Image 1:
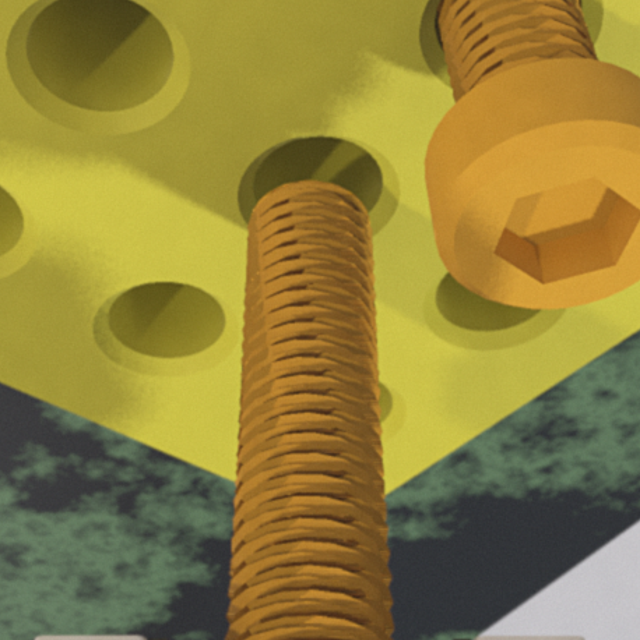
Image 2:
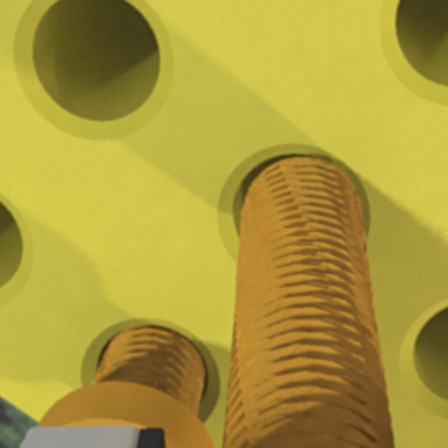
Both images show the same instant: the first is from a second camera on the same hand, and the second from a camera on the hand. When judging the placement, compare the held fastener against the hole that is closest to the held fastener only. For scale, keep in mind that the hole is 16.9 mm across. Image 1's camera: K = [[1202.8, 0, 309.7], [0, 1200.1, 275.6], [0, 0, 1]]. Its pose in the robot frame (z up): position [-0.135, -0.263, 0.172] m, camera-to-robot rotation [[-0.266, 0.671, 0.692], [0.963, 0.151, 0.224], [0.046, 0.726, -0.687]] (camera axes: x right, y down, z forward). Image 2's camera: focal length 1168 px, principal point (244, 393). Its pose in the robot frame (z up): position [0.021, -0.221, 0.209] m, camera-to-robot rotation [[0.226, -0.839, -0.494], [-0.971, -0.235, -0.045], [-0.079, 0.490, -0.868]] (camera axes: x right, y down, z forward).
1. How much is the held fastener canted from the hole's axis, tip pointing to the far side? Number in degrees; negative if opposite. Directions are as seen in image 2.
-1.5

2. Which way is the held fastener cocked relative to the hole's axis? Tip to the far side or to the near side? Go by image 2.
near side

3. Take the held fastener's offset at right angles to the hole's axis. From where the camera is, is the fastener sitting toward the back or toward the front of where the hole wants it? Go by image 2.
front

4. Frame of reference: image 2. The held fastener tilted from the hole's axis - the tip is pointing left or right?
left

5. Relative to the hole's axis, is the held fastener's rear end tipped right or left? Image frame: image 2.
right
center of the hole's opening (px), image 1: (318, 196)
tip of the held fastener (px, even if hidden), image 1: (310, 224)
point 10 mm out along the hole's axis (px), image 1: (323, 252)
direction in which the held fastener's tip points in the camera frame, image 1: [0.00, -0.70, 0.71]
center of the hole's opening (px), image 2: (293, 218)
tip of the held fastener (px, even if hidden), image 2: (301, 211)
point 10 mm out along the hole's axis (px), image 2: (289, 246)
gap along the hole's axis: 2.9 mm
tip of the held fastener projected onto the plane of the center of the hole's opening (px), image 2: (302, 203)
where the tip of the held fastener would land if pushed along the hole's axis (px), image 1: (309, 208)

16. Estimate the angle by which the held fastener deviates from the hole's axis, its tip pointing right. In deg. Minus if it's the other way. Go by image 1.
2.5

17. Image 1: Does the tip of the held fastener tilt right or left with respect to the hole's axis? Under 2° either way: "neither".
right
